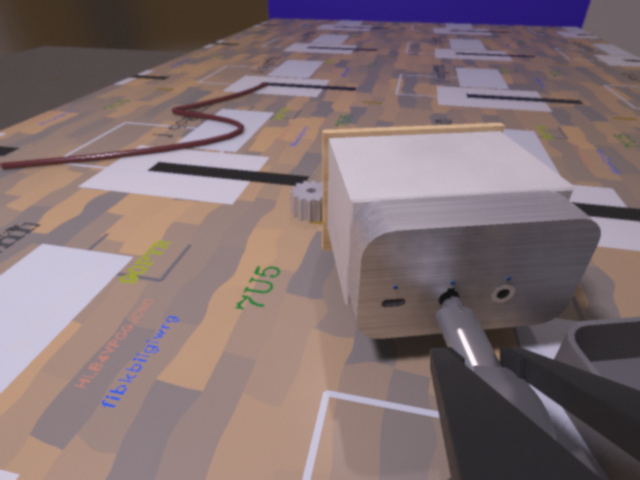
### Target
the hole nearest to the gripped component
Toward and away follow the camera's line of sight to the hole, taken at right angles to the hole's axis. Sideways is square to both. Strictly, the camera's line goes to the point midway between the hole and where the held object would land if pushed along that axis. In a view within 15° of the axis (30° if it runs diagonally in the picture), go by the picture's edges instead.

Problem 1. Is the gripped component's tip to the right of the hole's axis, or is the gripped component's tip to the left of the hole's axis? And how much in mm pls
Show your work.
Leading end at [449, 303], hole at [448, 298]
Gap along the axis ≈ 2.2 mm
Pushed straight in, it lands at [447, 300]
Its miss has a component of 1.7 px to the left
Scale that way ≈ 2.44 px/mm
Offset = 1.7 / 2.44 = 0.7 mm
Final answer: 0.7 mm left
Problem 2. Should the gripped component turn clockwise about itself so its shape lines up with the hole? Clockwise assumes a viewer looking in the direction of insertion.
No
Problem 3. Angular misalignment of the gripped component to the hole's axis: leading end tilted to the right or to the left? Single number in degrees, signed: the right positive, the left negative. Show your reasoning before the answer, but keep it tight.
Leading end at [449, 303]
30 mm back along its center line: [477, 363]
If it were straight, that would be at [481, 362]
The difference has a component of 4.0 px to the left
At about 2.88 px/mm, that's 4.0 / 2.88 = 1.4 mm
Its back end leans asin(1.4 / 30) = 3° that way, so its leading end points to the right
Final answer: 3
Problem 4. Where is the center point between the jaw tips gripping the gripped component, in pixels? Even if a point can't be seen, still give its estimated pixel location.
[475, 357]
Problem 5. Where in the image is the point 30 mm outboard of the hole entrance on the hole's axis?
[479, 355]
